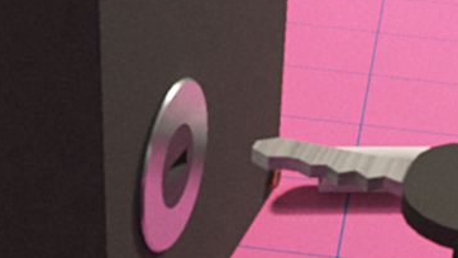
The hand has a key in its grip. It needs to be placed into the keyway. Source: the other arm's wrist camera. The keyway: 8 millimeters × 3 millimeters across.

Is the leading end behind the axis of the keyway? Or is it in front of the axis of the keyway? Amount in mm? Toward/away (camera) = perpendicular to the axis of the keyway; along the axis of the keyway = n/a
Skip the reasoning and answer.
2.3 mm in front
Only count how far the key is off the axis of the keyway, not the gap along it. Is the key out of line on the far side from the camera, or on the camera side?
On the camera side, 2.3 mm.
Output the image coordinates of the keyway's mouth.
(177, 166)
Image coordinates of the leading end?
(254, 151)
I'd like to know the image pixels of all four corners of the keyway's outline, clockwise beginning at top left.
(187, 146), (187, 163), (168, 186), (168, 169)
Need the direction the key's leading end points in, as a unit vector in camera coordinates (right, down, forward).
[-0.96, -0.20, 0.18]
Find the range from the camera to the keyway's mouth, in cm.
17.8 cm
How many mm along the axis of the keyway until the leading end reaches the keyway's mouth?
12.1 mm
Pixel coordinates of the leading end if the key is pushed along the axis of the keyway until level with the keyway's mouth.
(178, 136)
